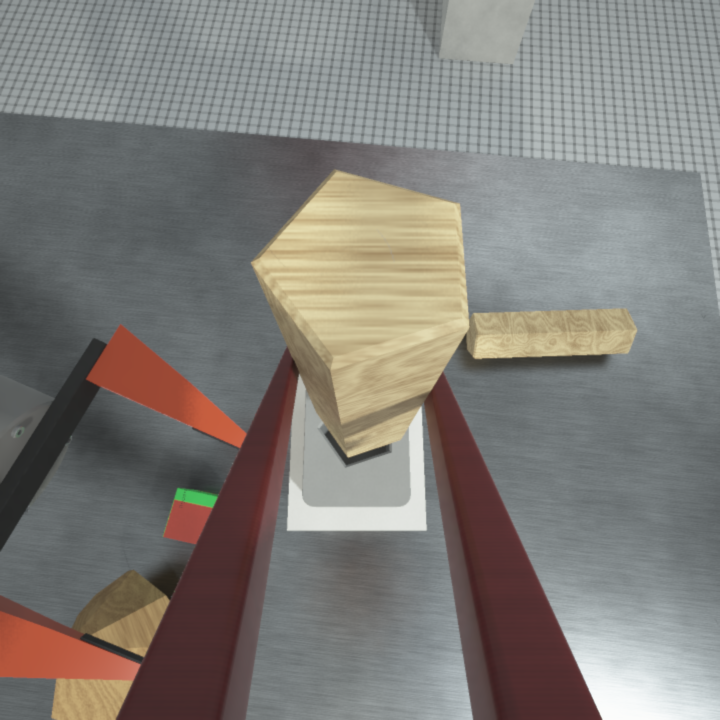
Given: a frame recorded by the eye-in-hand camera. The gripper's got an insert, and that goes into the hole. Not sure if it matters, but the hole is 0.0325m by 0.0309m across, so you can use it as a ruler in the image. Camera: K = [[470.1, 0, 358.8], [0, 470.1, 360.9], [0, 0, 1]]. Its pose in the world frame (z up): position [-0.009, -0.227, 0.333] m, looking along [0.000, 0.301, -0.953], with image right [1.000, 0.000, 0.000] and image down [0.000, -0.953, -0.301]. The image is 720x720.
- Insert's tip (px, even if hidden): (362, 413)
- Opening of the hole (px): (358, 427)
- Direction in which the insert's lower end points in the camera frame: [0.00, 0.30, 0.95]
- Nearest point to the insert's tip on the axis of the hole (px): (357, 410)
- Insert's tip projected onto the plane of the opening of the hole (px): (361, 429)

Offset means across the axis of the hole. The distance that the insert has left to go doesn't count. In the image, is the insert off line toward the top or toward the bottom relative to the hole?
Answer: Toward the bottom

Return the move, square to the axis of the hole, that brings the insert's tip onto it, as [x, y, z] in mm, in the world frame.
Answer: [-1.7, 1.0, 0.0]

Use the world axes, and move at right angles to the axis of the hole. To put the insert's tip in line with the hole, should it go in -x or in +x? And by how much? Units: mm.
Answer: -x, 1.7 mm

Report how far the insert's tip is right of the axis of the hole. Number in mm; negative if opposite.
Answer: 1.7

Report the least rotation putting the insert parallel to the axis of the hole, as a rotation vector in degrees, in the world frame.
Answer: [0, 0, 0]

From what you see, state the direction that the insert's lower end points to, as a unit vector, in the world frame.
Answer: [0.00, 0.00, -1.00]

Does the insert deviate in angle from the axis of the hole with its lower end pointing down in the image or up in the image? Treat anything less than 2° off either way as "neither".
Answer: neither
